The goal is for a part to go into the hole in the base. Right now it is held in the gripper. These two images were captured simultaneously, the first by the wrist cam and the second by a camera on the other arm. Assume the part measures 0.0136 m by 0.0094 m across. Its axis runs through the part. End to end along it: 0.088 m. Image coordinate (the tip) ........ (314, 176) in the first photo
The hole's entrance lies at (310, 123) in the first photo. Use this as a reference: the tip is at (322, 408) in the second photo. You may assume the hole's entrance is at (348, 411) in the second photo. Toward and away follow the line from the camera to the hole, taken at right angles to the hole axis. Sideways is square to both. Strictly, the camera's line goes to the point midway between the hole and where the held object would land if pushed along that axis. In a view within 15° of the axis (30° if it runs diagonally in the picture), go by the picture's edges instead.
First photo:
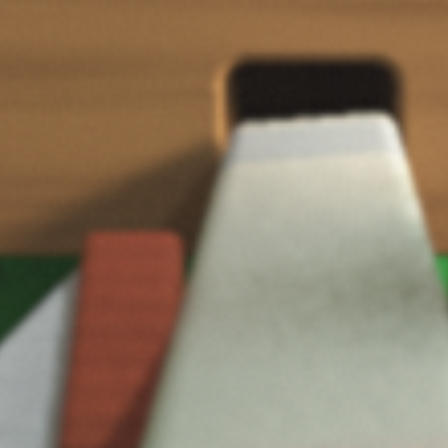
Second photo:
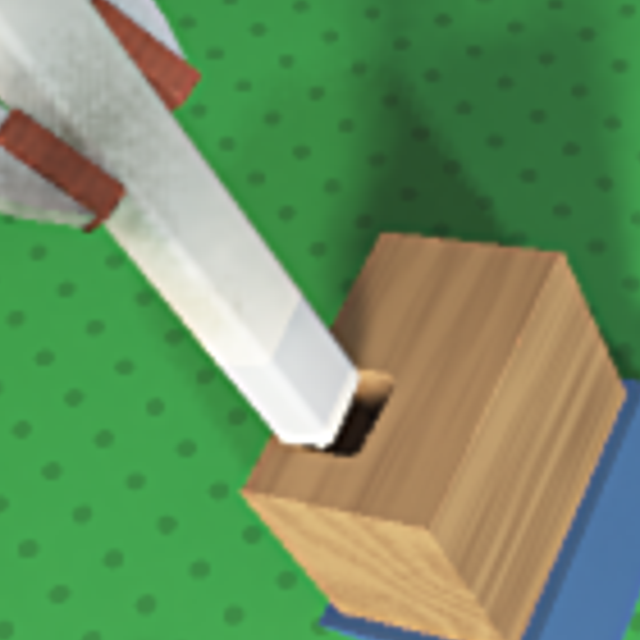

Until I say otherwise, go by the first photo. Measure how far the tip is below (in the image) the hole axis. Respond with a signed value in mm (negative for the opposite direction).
4

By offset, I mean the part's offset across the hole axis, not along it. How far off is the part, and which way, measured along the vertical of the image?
4 mm toward the bottom

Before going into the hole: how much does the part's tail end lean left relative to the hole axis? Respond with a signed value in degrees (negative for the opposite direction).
0

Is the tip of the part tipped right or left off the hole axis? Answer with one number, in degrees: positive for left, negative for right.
0

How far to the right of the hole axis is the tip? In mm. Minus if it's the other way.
0

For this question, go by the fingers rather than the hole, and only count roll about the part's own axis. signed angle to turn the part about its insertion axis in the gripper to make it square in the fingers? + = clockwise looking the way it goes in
+4°

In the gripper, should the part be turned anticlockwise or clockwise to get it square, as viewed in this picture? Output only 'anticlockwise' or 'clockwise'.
clockwise

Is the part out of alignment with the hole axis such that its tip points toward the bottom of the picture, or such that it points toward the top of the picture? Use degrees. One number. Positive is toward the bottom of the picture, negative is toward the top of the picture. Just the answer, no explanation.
-3

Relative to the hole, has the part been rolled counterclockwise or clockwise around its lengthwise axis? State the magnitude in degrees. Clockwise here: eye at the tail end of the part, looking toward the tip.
4 deg counterclockwise
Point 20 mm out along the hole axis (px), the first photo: (309, 148)
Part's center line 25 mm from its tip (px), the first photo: (315, 237)
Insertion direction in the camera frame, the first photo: [0.00, -0.22, 0.98]
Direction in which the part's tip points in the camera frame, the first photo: [0.00, -0.27, 0.96]
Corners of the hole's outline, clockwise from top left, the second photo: (340, 370), (394, 378), (355, 455), (300, 445)
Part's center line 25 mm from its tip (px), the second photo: (242, 304)
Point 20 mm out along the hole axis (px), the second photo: (292, 330)
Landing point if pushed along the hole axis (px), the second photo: (323, 409)
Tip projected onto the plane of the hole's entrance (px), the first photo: (314, 176)
